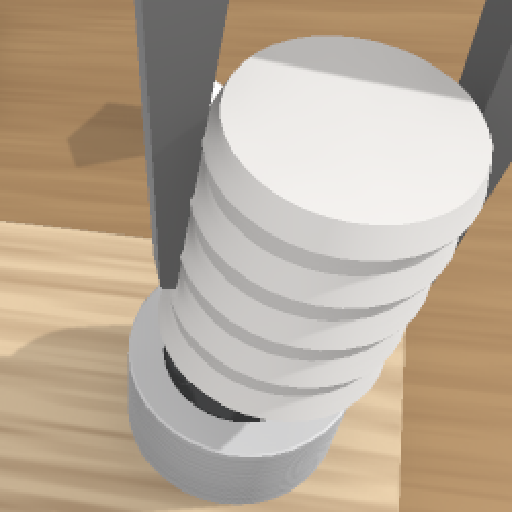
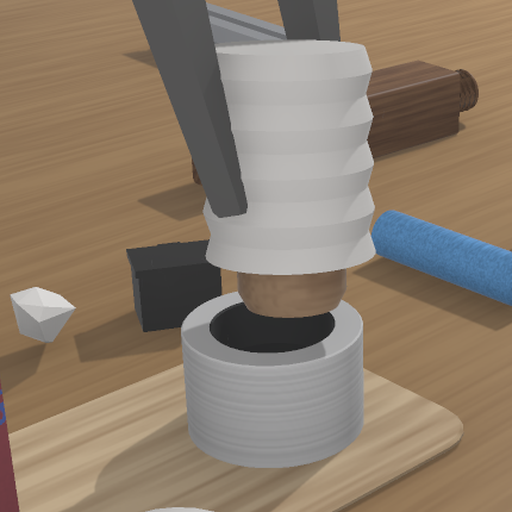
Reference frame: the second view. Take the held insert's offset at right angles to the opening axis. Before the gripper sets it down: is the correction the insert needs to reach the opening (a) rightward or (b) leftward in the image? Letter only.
b

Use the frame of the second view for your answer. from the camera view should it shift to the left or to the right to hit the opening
to the left

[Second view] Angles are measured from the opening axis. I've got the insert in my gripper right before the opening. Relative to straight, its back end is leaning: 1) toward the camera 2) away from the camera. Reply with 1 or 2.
2

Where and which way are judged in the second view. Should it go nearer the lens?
No
